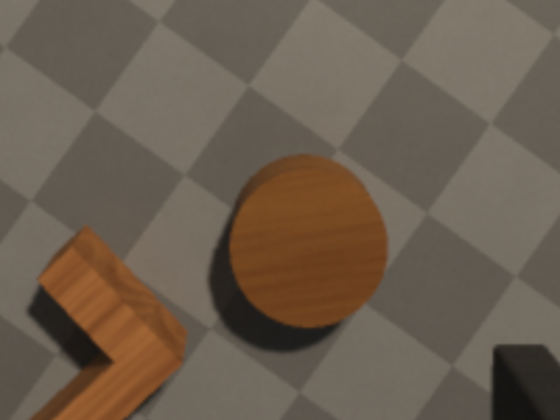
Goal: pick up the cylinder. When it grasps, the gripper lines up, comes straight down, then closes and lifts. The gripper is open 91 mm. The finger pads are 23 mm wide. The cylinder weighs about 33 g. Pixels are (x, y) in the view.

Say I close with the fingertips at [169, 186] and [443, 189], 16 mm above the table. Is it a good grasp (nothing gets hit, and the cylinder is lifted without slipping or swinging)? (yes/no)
yes
